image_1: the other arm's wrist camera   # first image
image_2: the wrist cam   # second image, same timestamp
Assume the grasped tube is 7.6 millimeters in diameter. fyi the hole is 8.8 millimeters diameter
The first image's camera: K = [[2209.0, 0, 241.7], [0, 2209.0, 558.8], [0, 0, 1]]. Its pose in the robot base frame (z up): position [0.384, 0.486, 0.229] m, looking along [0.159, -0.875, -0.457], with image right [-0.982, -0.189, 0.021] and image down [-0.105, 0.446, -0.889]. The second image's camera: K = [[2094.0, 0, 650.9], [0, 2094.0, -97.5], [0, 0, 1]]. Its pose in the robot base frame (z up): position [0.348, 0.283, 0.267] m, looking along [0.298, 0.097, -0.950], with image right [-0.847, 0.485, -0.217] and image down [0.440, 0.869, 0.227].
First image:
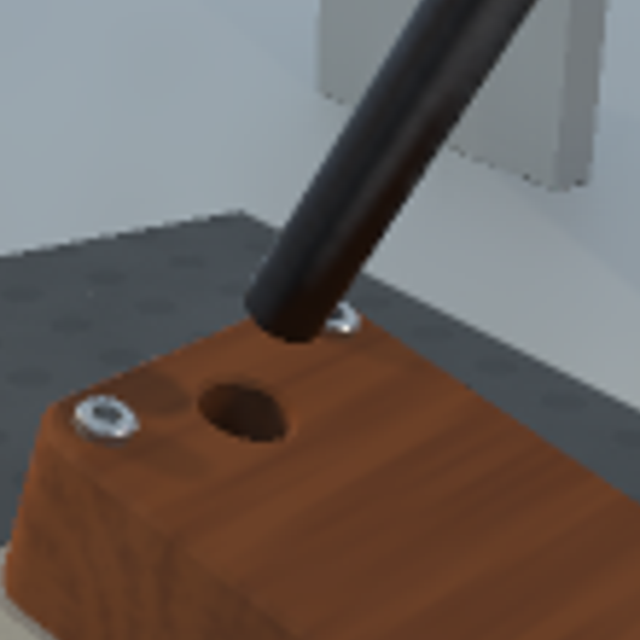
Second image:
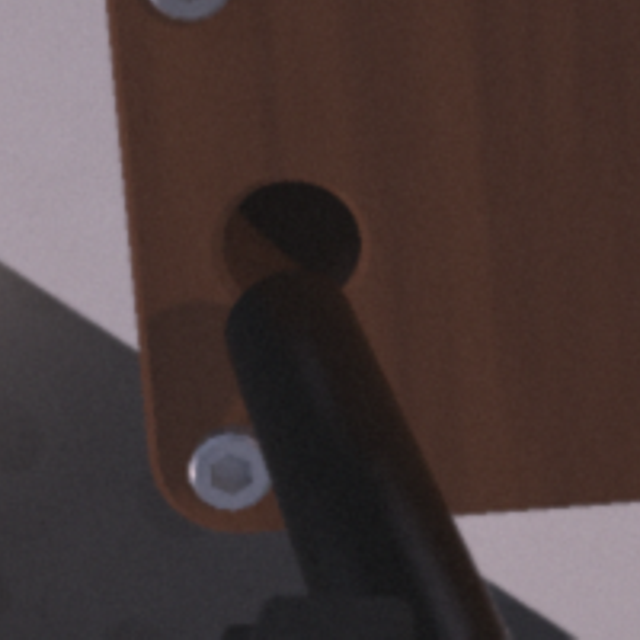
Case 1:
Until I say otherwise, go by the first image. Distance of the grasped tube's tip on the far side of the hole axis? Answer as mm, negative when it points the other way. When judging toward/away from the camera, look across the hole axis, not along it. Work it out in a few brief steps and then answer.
The first image: tip at (283, 310), hole at (247, 407)
The second image: tip at (289, 329), hole at (291, 249)
Let g be the gap along the axis, d the offset away from the first image's camera, and s the offset to the right in the first image
s ≈ 0.4 mm
In the first image it looks 9.1 mm out along the axis: 0.84 g + 0.55 d = 9.1
In the second image it looks 4.6 mm out along the axis: 0.38 g - 0.66 d - 0.65 s = 4.6
Solving: g = 11.4 mm, d = -0.8 mm
Answer: -0.8
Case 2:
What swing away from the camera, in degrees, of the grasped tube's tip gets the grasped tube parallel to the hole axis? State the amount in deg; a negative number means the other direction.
-10
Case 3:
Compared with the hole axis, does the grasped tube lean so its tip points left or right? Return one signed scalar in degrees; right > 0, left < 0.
-11
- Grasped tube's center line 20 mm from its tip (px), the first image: (385, 147)
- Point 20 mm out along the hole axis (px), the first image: (308, 221)
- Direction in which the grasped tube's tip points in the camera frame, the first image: [-0.40, 0.58, 0.71]
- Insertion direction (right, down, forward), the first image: [-0.26, 0.75, 0.60]
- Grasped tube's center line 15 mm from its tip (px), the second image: (340, 454)
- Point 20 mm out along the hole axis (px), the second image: (263, 389)
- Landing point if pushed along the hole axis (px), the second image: (303, 255)
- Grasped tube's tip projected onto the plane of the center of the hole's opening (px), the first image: (249, 413)
